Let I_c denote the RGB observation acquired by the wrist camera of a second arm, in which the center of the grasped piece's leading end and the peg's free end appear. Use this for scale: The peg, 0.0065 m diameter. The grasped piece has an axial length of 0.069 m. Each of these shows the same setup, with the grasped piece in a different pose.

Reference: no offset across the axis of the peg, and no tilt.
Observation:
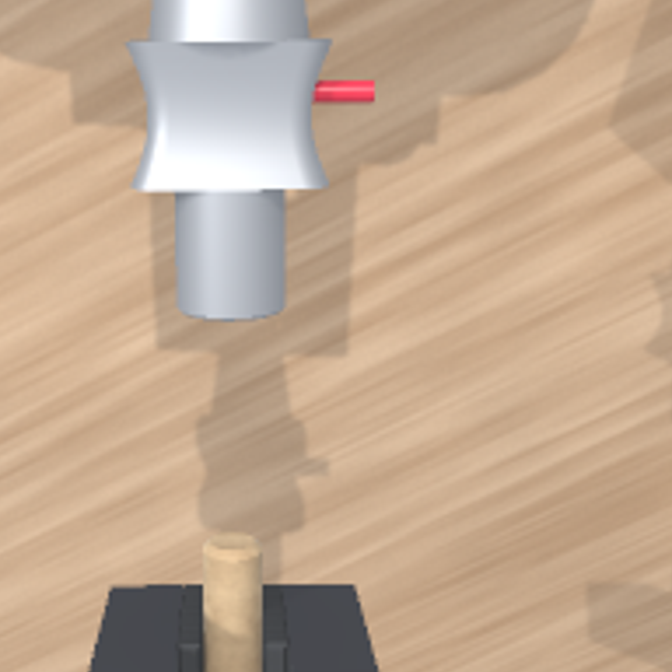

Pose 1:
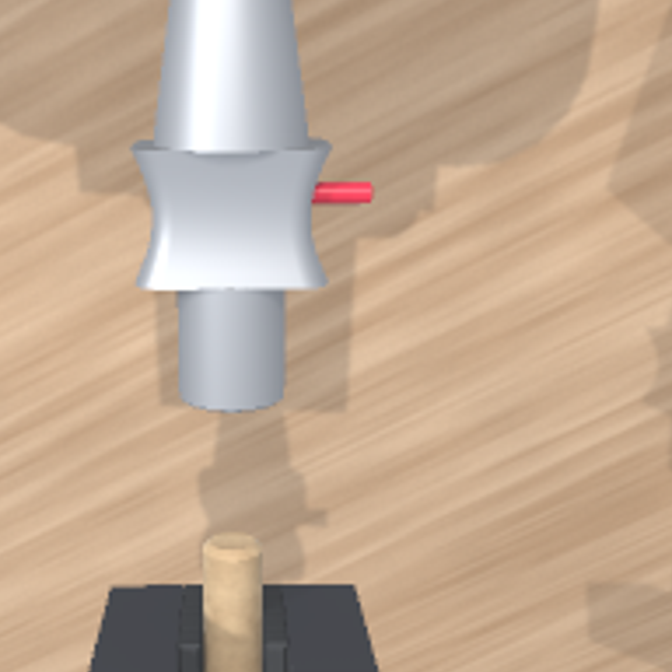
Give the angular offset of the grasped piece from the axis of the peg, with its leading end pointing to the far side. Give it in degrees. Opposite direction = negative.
0.0
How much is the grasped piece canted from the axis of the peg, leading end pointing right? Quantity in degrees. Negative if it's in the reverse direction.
-0.2
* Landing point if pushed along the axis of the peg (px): (232, 540)
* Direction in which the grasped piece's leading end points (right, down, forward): [0.01, 0.93, 0.37]

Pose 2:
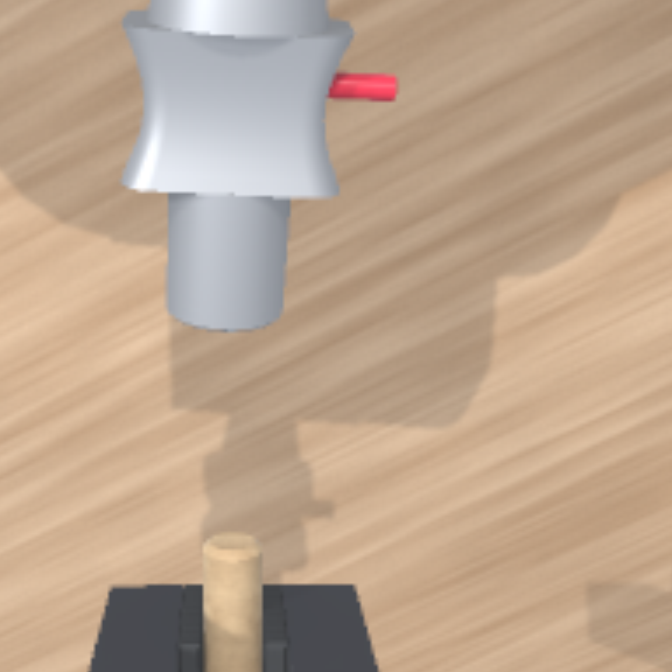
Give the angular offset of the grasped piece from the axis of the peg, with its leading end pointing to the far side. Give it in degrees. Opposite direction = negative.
7.8
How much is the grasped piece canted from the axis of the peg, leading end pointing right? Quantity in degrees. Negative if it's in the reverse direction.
-3.1
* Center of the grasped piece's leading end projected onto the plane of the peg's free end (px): (226, 575)
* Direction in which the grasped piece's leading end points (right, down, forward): [-0.04, 0.87, 0.49]

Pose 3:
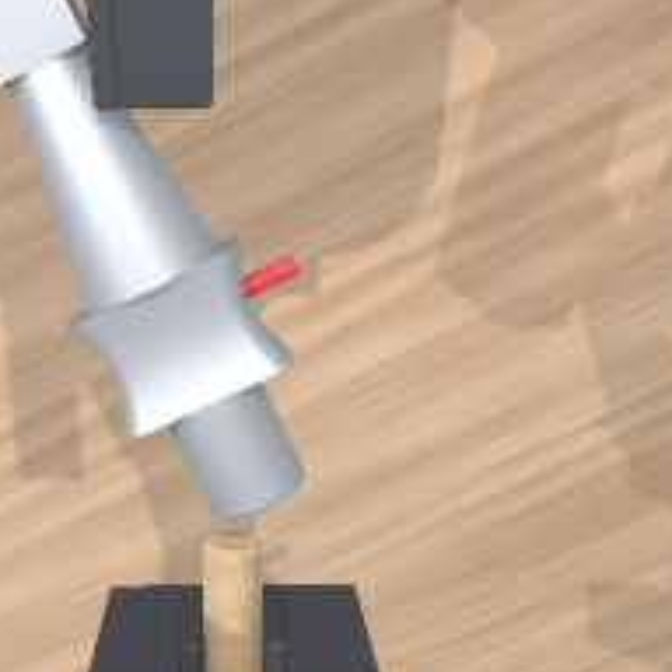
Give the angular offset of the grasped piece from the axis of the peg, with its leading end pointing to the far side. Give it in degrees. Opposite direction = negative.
-3.8
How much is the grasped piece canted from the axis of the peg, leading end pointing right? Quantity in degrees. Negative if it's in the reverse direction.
25.2
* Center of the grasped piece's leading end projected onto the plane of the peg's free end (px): (260, 543)
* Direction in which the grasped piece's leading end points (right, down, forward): [0.43, 0.86, 0.27]
